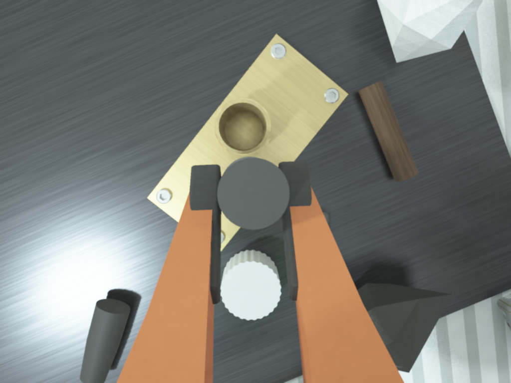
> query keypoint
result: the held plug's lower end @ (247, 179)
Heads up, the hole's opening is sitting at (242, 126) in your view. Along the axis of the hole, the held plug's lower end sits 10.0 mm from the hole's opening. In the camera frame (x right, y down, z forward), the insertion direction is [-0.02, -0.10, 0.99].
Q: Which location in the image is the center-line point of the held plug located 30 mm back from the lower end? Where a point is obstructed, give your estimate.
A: (252, 190)

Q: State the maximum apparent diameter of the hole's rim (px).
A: 48 px

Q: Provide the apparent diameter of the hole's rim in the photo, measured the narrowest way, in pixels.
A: 47 px

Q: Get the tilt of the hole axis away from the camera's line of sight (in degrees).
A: 2.4°

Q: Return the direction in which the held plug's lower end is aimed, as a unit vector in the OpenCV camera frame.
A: [-0.06, -0.12, 0.99]

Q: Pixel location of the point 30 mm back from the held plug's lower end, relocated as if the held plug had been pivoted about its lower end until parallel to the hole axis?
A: (246, 189)

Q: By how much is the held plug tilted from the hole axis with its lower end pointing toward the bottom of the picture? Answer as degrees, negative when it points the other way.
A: -0.7

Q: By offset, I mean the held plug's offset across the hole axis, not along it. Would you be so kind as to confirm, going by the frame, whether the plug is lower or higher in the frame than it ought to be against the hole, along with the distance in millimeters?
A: Lower, 15.5 mm

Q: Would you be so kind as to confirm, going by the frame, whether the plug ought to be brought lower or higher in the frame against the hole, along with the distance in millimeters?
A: Higher, 15.5 mm

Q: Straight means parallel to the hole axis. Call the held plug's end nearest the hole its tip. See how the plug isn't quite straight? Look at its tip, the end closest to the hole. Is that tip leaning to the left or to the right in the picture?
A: Left

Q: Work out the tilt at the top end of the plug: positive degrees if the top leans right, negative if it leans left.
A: +2.4°

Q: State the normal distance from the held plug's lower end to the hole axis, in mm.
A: 15.6 mm
